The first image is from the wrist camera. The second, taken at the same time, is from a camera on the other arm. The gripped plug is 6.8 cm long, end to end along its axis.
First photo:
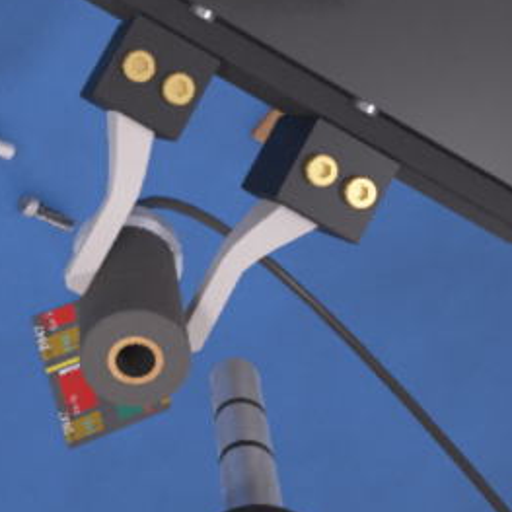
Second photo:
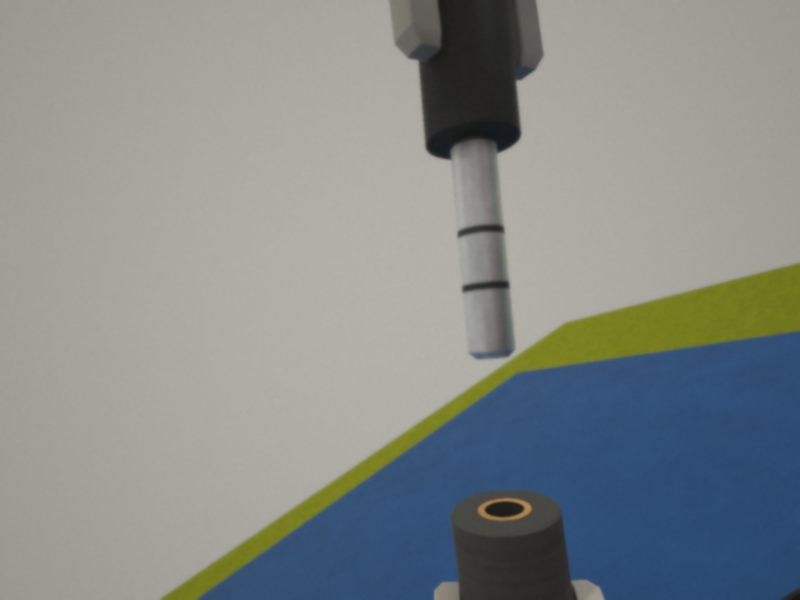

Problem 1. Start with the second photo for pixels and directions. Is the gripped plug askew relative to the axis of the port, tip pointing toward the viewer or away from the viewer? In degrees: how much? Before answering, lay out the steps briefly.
Tip at (492, 357)
30 mm back along its center line: (472, 142)
If it were straight, that would be at (463, 140)
The difference has a component of 3.4 px away from the viewer
At about 2.57 px/mm, that's 3.4 / 2.57 = 1.3 mm
Its tail end leans asin(1.3 / 30) = 2° that way, so its tip points toward the viewer
Final answer: 2° toward
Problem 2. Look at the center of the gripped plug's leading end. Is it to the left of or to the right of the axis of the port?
right
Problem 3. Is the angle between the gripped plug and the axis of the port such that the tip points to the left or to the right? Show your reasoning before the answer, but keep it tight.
Tip at (492, 357)
30 mm back along its center line: (472, 142)
If it were straight, that would be at (463, 140)
The difference has a component of 9.3 px to the right
At about 7.35 px/mm, that's 9.3 / 7.35 = 1.3 mm
Its tail end leans asin(1.3 / 30) = 2° that way, so its tip points to the left
Final answer: left
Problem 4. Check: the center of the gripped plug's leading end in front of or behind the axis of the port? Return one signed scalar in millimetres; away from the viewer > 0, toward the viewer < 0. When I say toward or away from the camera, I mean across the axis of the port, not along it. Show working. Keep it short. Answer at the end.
The second photo: tip at (492, 357), port at (504, 509)
The first photo: tip at (233, 373), port at (135, 360)
Let g be the gap along the axis, d the offset away from the second photo's camera, and s the offset to the right in the second photo
s ≈ 1.2 mm
In the second photo it looks 18.6 mm out along the axis: 0.93 g + 0.37 d = 18.6
In the first photo it looks 12.9 mm across the axis (right is positive): -0.64 d - 0.77 s = 12.9
Solving: g = 28.6 mm, d = -21.6 mm
Final answer: -21.6
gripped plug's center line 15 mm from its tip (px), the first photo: (245, 452)
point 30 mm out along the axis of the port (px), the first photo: (146, 490)
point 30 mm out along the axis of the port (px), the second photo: (482, 340)
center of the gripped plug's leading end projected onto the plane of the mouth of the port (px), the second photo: (520, 575)
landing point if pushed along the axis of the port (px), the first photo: (207, 265)
